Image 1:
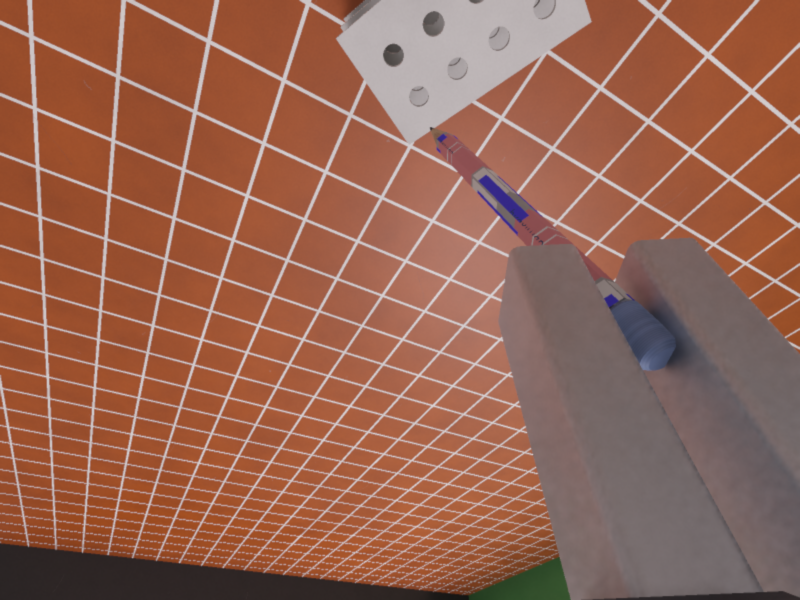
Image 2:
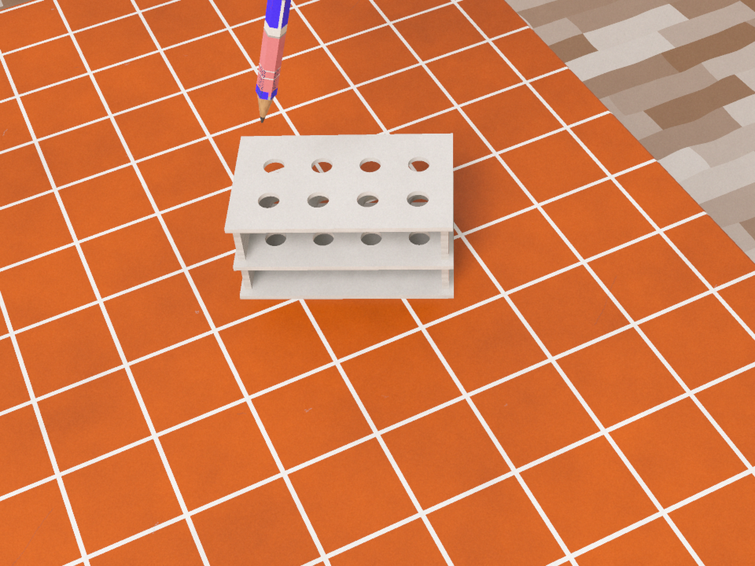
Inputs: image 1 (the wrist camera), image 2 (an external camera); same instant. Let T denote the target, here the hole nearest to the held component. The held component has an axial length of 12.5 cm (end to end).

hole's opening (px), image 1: [418, 96]
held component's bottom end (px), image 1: [430, 127]
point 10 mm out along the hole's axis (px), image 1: [420, 104]
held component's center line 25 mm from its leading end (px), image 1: [454, 151]
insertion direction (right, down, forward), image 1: [-0.03, -0.68, 0.73]
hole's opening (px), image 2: [268, 200]
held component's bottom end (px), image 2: [261, 122]
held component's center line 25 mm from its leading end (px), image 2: [268, 77]
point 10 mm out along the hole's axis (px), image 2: [265, 182]
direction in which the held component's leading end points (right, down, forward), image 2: [-0.18, 0.55, 0.82]
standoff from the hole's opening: 42.2 mm
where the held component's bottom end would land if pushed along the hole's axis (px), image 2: [275, 200]
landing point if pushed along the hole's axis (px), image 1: [423, 92]

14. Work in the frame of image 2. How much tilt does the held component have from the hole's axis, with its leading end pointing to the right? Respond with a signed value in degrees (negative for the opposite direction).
-12.0

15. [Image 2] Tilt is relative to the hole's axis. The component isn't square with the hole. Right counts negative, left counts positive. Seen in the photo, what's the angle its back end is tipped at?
-12.0°

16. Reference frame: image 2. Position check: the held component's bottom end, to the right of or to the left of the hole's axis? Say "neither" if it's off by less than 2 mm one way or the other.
right

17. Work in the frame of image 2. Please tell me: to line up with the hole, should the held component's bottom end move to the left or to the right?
left

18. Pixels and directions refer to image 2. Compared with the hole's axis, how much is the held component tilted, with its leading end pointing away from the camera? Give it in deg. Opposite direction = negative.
+9.3

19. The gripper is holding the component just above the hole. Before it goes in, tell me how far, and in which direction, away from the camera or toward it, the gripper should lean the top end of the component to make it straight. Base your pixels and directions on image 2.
9.3 degrees, away from the camera
